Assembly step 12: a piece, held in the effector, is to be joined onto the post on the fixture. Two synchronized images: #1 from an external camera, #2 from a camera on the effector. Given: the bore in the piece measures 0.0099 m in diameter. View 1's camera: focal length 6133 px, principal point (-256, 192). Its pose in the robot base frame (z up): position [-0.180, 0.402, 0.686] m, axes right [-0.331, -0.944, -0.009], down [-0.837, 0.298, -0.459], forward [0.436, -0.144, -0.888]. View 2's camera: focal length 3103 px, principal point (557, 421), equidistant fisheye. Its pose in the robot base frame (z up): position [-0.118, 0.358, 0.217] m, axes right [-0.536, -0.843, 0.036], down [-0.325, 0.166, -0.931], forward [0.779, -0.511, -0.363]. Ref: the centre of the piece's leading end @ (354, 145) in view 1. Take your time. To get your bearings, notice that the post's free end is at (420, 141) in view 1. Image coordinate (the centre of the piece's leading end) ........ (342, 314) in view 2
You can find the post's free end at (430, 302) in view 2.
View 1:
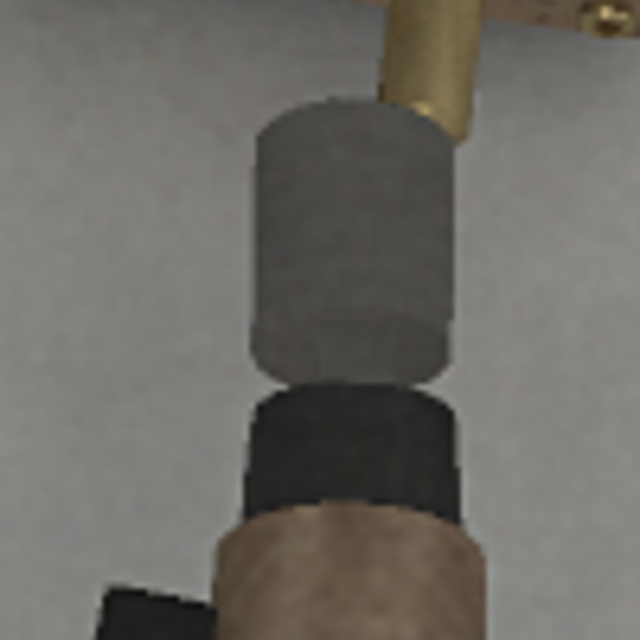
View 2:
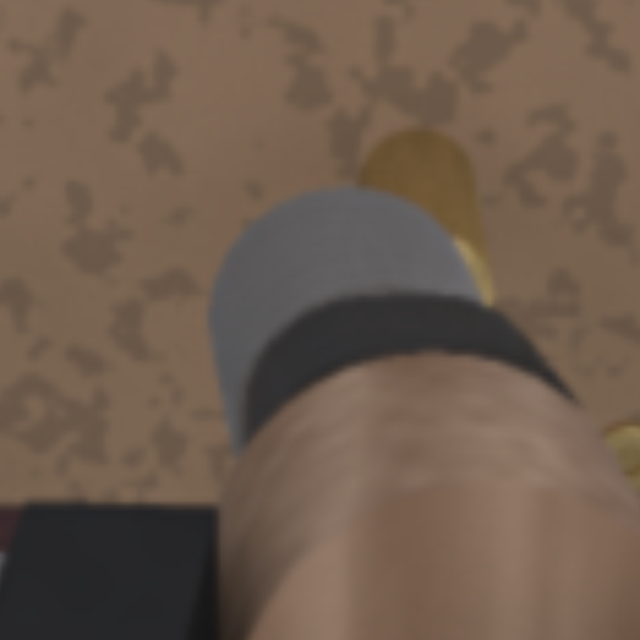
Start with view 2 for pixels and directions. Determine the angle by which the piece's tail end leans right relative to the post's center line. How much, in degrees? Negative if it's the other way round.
6
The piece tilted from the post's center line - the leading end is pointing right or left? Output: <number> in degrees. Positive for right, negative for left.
-6
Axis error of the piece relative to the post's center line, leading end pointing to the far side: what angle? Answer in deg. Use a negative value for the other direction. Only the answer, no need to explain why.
0
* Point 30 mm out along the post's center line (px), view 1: (389, 409)
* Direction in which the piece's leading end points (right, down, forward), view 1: [0.06, -0.88, 0.47]
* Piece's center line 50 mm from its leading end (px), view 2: (433, 587)
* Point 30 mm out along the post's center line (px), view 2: (447, 454)
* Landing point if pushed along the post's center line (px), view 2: (342, 310)
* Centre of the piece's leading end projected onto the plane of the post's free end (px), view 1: (355, 136)
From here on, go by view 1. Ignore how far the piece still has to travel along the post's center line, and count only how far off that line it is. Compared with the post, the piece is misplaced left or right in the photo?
Left
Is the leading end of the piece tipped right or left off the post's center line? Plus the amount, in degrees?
Left, 6°
